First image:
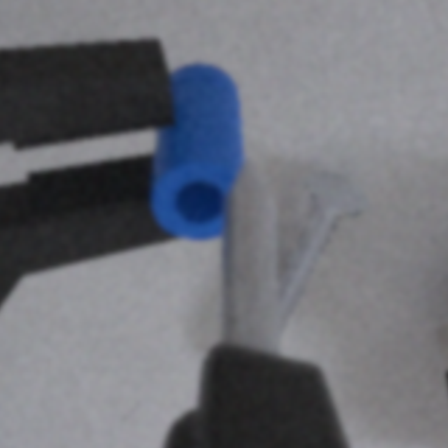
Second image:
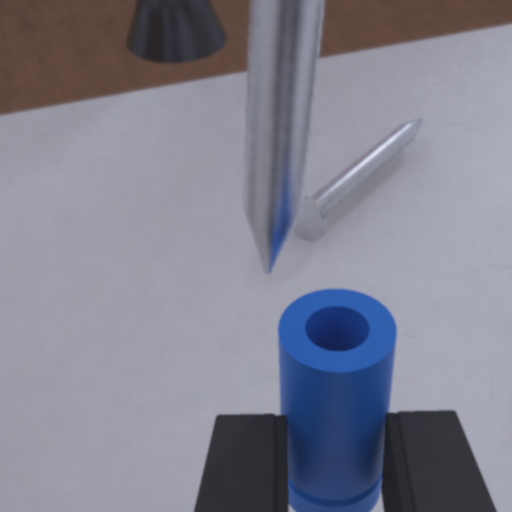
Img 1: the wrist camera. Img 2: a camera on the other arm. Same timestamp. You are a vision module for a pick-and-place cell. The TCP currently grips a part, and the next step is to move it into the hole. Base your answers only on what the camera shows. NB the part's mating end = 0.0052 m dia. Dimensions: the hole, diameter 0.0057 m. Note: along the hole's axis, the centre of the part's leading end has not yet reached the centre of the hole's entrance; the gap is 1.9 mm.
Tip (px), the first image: (248, 161)
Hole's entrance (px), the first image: (199, 202)
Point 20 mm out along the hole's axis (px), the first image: (201, 324)
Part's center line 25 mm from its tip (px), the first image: (249, 337)
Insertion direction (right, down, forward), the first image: [-0.04, -0.58, 0.82]
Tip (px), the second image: (267, 271)
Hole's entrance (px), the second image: (337, 328)
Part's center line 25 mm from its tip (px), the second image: (286, 13)
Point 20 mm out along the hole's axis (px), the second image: (344, 129)
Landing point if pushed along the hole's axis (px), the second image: (268, 287)
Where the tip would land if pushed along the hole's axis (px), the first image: (247, 151)
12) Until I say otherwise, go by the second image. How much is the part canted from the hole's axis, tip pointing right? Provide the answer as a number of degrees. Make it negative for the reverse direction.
-4.7
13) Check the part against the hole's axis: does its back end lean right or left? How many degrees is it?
Right, 4.7°
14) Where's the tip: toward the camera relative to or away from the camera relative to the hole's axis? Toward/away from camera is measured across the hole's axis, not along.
Away
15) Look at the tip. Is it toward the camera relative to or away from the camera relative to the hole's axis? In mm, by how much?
Away, 5 mm
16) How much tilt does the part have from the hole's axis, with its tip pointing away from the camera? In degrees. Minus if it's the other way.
2.4
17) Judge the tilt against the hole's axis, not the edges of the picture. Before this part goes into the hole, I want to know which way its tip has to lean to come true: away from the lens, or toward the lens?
Toward the lens
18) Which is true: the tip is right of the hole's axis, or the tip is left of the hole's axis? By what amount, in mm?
Left, 6 mm
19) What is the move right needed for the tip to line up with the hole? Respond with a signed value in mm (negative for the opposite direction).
6
